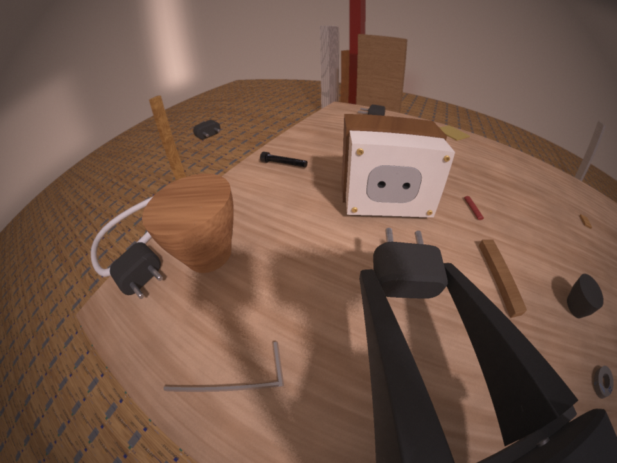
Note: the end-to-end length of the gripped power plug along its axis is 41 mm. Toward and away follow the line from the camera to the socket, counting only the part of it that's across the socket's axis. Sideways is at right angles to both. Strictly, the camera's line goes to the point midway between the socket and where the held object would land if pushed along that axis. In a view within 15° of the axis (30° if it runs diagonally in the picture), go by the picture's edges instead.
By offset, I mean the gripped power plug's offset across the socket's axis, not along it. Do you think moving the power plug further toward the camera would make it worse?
No
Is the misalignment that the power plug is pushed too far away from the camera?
Yes
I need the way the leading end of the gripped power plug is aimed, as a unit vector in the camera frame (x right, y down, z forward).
[0.13, -0.72, 0.68]
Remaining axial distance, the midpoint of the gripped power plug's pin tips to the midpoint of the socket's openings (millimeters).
43 mm
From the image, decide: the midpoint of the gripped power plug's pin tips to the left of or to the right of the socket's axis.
Left
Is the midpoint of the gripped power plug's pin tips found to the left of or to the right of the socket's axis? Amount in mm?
3 mm left
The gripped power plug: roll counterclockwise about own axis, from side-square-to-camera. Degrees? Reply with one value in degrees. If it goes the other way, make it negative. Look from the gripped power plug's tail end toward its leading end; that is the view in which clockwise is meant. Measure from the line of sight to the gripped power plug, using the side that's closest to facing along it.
-22
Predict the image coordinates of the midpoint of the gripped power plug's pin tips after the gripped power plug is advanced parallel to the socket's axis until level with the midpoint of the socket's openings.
(391,189)
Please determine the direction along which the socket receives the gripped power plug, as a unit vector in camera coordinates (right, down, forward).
[0.07, -0.71, 0.70]
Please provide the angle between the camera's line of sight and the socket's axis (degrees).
37
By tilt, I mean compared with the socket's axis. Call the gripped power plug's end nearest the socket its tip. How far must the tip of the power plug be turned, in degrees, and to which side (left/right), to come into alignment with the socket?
4 degrees, left
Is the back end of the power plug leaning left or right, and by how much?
Left, 4°
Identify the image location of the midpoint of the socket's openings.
(394,185)
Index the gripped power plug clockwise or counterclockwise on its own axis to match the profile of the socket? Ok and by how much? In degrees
2 degrees counterclockwise
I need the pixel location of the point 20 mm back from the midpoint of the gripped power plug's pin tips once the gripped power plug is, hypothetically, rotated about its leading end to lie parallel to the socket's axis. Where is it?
(409,256)
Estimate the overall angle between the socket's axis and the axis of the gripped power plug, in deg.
4
